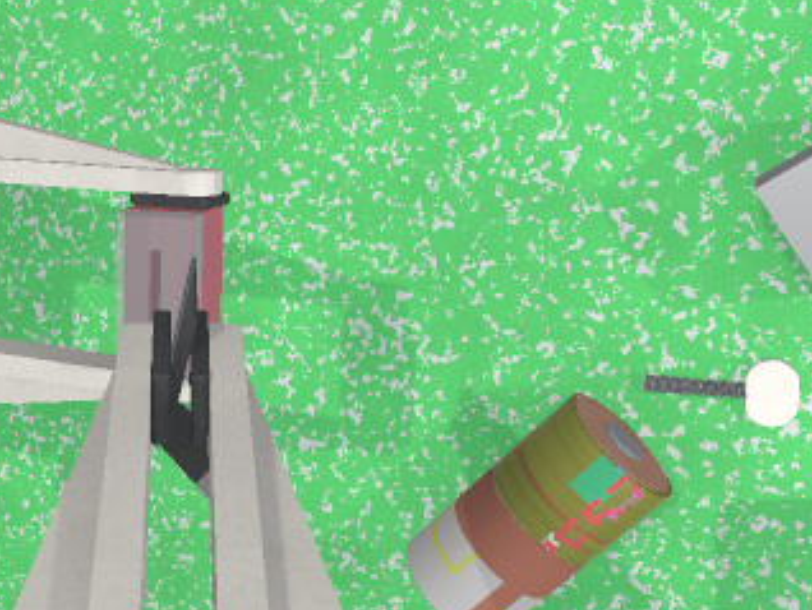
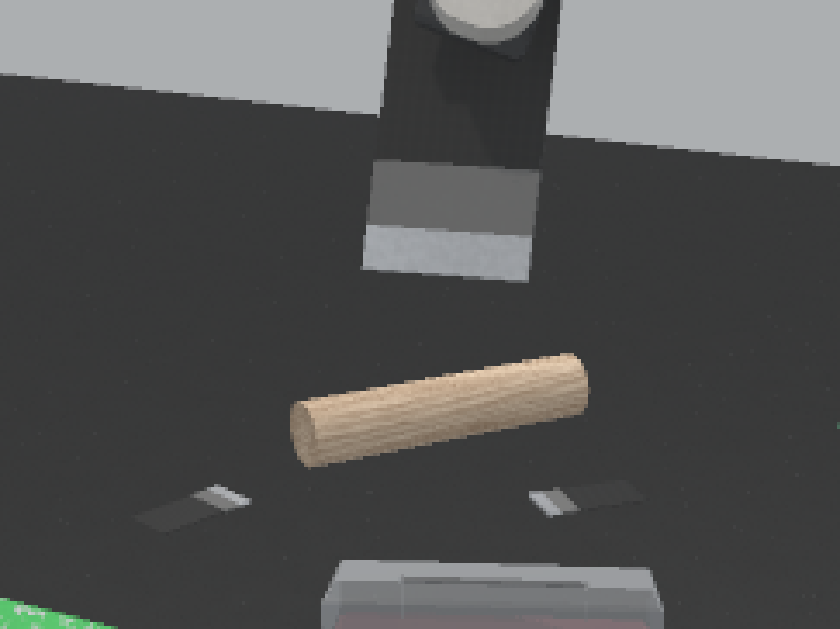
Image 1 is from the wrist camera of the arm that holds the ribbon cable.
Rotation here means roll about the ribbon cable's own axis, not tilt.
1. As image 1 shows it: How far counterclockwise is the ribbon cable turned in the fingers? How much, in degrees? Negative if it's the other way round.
-11.8
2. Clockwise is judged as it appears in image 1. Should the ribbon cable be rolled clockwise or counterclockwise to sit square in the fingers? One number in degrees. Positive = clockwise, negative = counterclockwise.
-11.8
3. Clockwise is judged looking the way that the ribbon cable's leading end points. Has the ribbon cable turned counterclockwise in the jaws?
no
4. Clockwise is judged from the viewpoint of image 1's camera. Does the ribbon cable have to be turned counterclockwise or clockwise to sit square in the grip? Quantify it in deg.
counterclockwise, 11.8°
